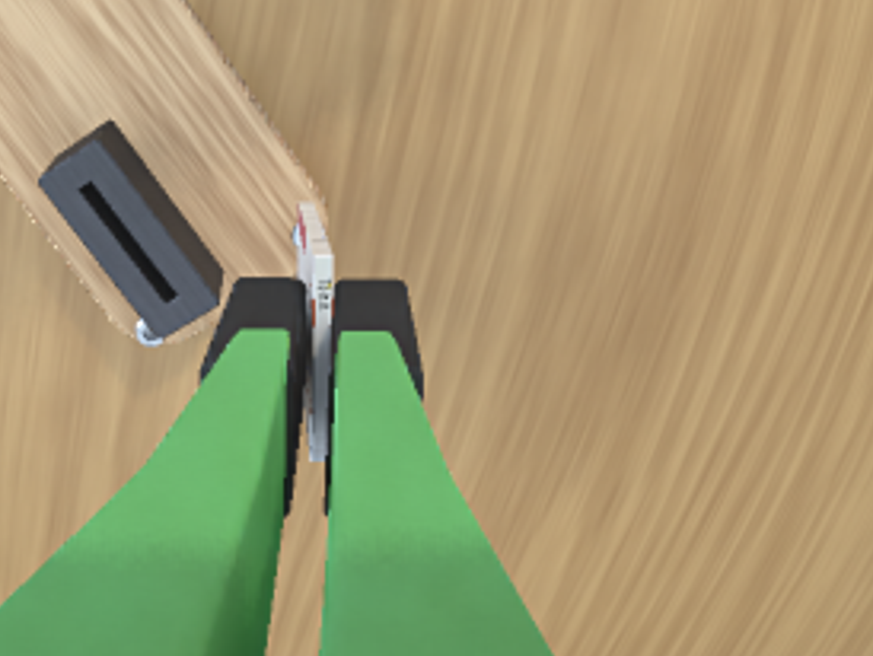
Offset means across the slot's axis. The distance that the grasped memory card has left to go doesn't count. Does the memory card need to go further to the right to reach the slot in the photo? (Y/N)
N
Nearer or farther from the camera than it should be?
nearer
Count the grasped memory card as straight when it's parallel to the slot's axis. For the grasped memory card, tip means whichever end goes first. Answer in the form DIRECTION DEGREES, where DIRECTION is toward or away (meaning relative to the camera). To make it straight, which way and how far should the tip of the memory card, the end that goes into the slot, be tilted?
toward 9.1
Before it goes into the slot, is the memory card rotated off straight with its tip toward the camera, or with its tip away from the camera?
It's rotated with its tip away from the camera.
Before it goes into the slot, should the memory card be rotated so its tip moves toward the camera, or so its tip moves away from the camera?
It should be rotated so its tip moves toward the camera.
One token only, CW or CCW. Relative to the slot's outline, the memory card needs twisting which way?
CCW
